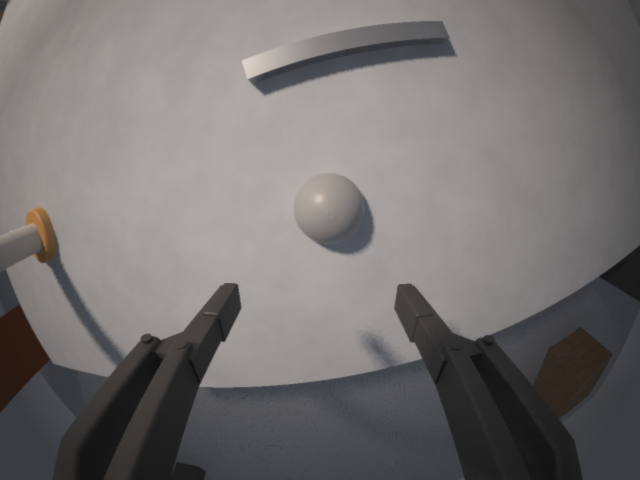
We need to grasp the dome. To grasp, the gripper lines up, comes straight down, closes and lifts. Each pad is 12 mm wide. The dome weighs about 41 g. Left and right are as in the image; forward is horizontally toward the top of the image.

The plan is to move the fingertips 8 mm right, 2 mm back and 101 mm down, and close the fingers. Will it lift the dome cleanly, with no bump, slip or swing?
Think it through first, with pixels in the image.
Open fingertips: (282, 241) and (371, 241)
Their height above the table: 14 mm
Way in: clear.
The fingers overlap it by 10 mm from their tips.
They meet a corner or a slope.
That's too steep for friction to hold.
Answer: No
